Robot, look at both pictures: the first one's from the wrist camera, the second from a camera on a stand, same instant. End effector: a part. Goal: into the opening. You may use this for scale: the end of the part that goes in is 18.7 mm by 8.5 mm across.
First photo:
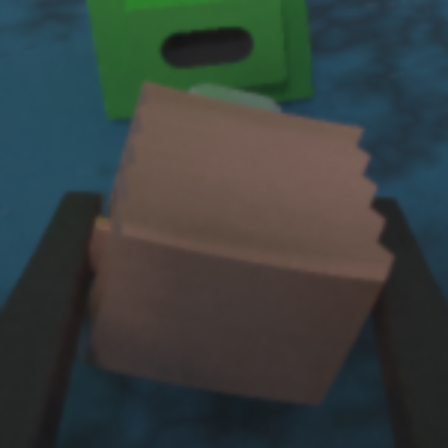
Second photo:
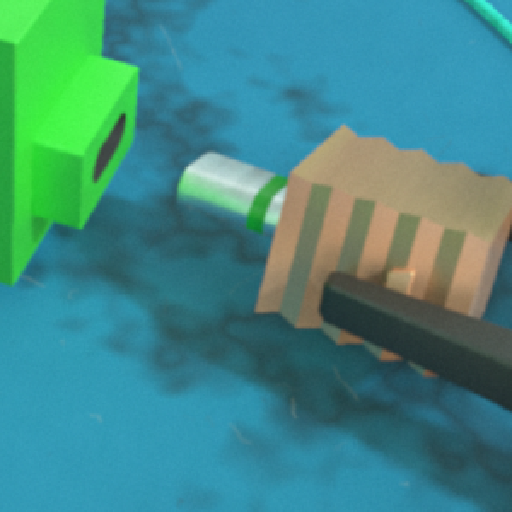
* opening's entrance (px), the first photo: (207, 47)
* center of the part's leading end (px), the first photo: (232, 107)
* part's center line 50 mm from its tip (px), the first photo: (228, 280)
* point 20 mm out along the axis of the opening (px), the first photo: (214, 96)
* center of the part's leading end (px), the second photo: (193, 177)
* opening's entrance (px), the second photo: (109, 147)
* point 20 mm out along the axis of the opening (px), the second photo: (202, 173)
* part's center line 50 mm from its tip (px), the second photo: (432, 260)
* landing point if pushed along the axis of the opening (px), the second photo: (114, 154)
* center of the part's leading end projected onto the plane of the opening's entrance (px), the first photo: (224, 63)

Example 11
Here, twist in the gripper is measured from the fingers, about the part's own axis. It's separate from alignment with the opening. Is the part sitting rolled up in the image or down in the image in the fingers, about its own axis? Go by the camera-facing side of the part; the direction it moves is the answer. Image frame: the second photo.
up

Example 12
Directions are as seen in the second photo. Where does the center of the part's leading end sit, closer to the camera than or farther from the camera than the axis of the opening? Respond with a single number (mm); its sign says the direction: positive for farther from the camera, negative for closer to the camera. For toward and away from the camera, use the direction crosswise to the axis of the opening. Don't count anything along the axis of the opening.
5.3

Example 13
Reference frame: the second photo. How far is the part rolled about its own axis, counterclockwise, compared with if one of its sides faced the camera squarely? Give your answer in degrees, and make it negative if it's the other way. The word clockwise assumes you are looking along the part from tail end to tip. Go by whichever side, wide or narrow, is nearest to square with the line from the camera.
22

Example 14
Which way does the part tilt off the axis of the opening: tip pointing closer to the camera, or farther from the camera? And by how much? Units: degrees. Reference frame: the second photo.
farther, 5°

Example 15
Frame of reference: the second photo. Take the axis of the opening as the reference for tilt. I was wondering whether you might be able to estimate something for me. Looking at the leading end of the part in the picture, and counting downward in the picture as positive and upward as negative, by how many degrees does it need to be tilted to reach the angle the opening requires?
+3°

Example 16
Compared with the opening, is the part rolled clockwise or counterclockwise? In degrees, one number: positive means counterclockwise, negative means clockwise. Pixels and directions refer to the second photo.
-20

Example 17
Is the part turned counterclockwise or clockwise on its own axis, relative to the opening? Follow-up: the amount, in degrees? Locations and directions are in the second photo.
clockwise, 20°
